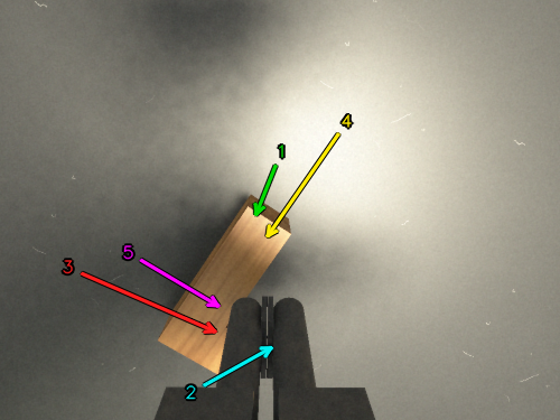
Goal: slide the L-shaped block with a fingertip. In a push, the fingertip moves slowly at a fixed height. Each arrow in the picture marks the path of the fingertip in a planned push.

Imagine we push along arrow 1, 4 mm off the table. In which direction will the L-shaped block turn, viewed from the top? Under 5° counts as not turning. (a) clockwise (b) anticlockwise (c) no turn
c
